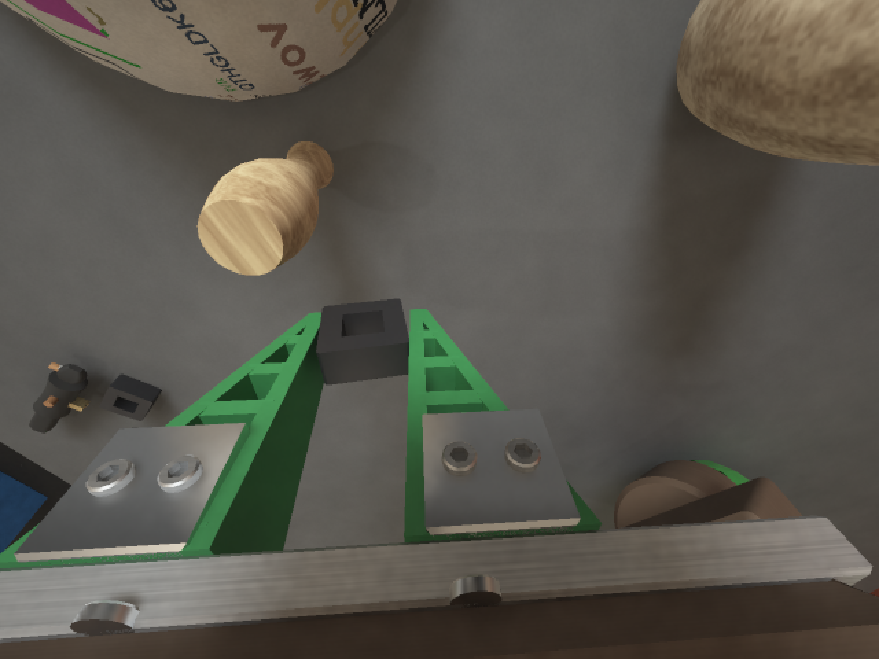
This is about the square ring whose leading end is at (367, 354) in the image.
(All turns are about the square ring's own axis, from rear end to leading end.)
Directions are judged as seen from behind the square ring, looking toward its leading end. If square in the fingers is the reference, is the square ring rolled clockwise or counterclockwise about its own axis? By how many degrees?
counterclockwise, 8°
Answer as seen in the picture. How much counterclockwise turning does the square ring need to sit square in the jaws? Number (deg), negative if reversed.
-8
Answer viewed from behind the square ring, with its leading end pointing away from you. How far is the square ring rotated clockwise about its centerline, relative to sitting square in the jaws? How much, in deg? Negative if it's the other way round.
-8
